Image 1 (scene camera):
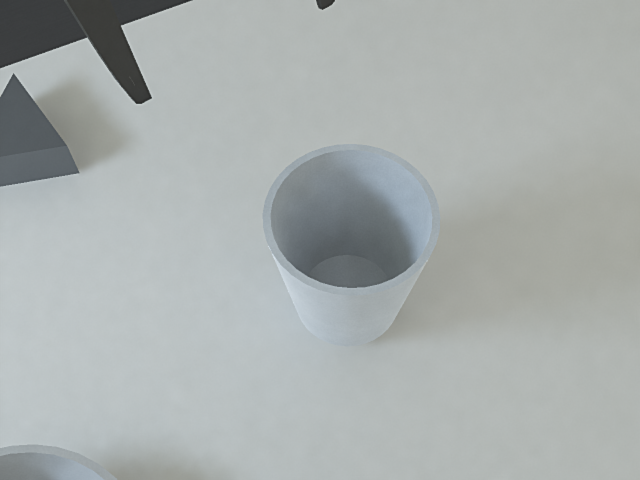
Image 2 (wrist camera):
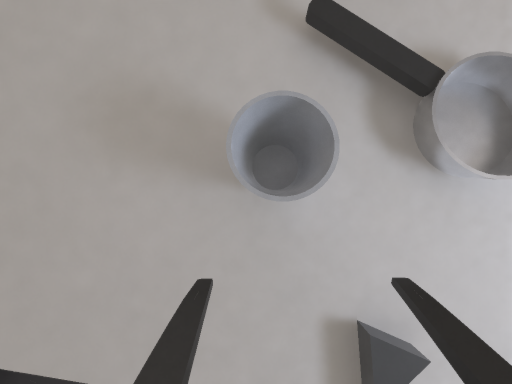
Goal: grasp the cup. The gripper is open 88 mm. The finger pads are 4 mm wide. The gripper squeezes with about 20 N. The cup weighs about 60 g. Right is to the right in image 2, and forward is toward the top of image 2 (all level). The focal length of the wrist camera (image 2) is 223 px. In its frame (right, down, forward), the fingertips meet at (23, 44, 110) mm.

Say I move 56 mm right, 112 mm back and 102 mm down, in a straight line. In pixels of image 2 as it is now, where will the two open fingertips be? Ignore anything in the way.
(296, 373) and (394, 374)

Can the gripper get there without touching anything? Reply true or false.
false
